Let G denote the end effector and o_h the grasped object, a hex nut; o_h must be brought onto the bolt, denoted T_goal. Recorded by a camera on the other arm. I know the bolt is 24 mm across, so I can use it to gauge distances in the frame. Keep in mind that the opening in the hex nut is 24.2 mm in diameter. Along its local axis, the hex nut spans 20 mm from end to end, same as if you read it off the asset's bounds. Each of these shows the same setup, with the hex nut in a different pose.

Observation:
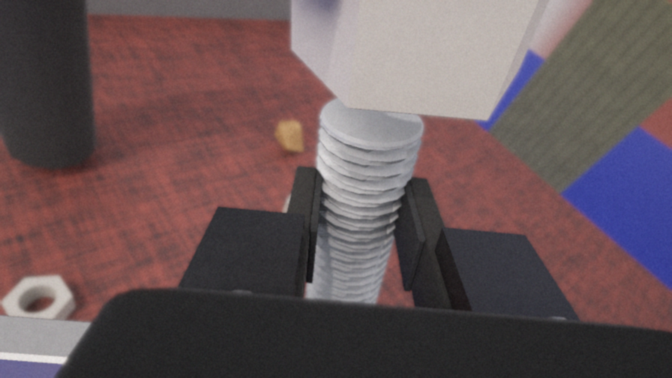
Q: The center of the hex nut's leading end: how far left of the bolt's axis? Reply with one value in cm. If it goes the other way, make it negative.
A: -0.45
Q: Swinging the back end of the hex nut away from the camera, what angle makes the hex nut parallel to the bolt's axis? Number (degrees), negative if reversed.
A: +4
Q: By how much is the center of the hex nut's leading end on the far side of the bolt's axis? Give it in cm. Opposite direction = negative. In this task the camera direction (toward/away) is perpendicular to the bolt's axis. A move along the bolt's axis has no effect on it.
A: -0.16
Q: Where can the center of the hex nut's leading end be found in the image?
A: (405, 61)

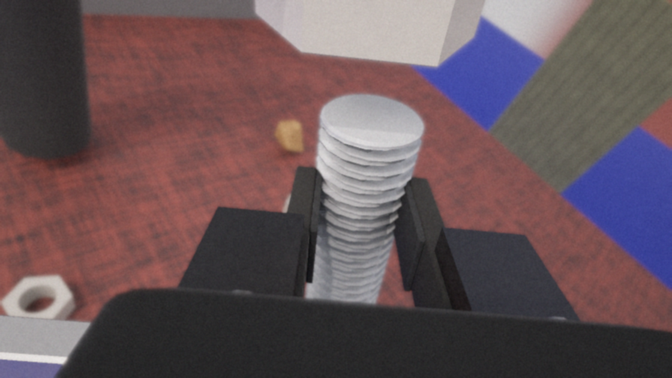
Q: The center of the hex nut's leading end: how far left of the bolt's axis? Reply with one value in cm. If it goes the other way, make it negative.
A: +0.44
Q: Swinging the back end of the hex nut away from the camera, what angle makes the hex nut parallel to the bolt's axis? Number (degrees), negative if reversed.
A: 0
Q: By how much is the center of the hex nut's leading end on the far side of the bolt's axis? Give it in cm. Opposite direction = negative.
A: +0.45
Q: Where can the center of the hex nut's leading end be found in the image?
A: (365, 26)

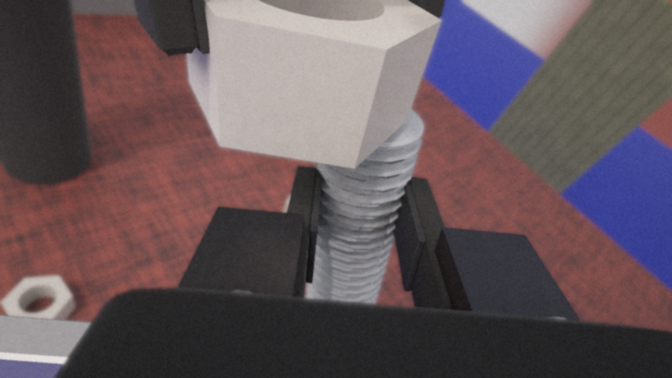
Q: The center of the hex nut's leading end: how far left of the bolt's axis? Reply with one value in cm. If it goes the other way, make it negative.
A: +1.55
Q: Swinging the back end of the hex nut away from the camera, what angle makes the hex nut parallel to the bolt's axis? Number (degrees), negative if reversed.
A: +2
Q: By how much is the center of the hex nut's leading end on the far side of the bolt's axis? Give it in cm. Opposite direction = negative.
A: -0.55
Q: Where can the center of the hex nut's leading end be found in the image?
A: (300, 103)
